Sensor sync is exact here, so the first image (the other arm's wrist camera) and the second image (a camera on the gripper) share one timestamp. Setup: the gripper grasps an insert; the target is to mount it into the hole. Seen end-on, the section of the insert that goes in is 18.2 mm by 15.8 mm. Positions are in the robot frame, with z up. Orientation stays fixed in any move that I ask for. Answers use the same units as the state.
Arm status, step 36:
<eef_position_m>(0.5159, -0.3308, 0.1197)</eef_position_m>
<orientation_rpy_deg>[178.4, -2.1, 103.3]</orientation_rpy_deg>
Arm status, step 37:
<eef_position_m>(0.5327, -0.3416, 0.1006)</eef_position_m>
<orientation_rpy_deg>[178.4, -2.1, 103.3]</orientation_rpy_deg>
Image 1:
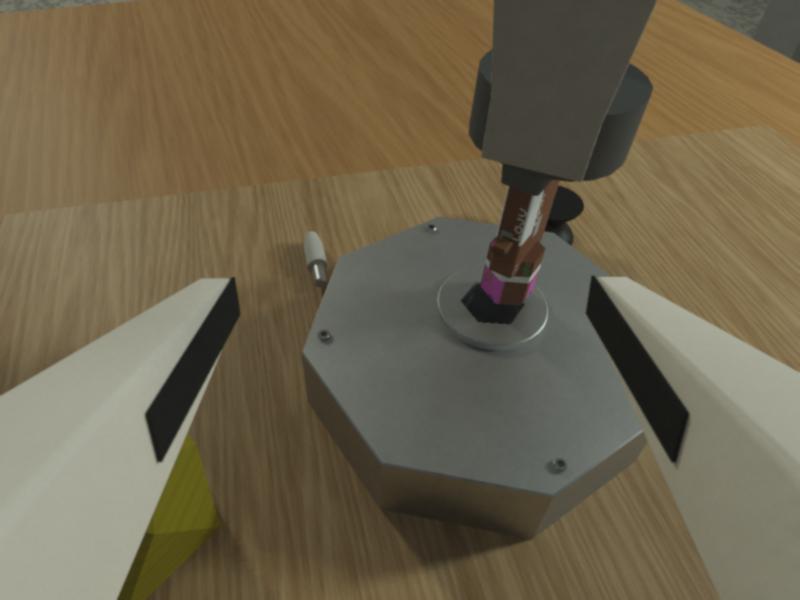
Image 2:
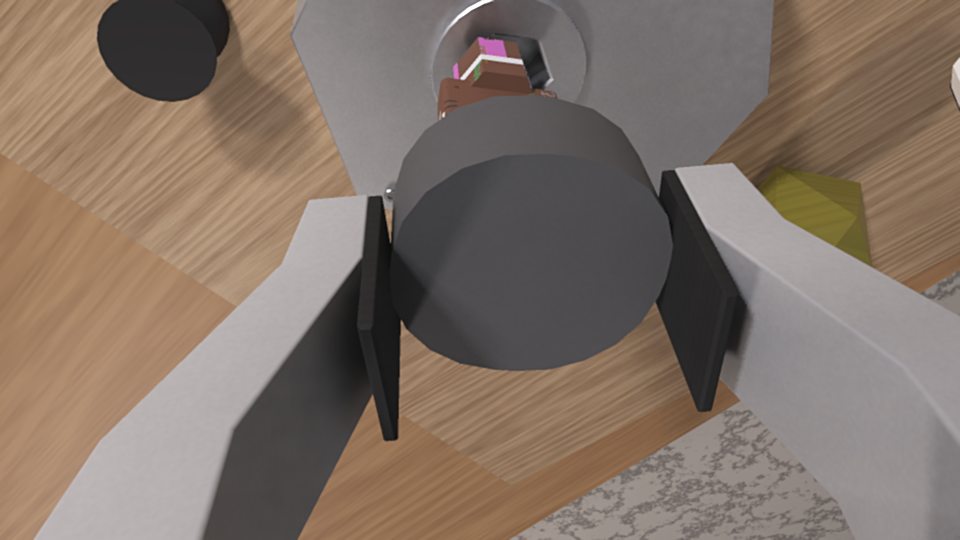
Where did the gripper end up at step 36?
(0.5159, -0.3308, 0.1197)

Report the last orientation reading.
[178.4, -2.1, 103.3]

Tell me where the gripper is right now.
(0.5327, -0.3416, 0.1006)

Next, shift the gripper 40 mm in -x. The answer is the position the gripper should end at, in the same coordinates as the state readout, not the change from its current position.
(0.4927, -0.3416, 0.1006)
